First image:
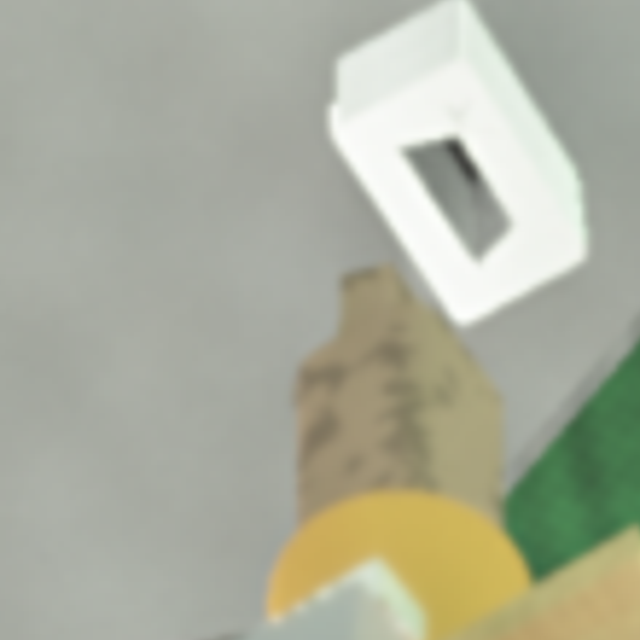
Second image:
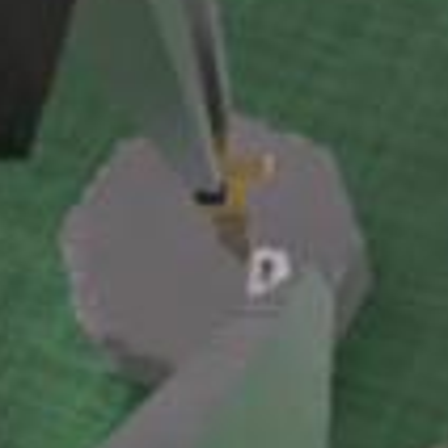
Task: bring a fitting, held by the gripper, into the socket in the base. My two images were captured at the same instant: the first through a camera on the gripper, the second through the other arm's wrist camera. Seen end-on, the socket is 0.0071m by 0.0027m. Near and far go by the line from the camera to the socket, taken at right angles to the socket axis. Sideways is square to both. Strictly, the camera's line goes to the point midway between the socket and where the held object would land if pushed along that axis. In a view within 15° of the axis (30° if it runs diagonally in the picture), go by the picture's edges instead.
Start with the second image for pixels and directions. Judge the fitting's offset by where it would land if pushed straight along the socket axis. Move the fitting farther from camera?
No
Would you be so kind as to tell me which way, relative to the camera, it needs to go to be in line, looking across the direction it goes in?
Toward the camera
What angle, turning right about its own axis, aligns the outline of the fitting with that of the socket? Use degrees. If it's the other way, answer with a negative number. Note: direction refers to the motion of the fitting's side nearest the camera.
-4
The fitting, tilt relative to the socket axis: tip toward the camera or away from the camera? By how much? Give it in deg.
0°
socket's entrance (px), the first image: [461, 194]
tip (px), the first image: [399, 295]
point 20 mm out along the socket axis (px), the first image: [471, 400]
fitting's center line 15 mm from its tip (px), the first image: [400, 461]
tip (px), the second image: [245, 257]
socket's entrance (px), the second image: [265, 271]
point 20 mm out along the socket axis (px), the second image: [249, 225]
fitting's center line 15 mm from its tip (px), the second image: [232, 221]
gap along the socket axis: 6.6 mm
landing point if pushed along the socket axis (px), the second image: [251, 271]
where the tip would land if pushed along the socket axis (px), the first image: [399, 232]
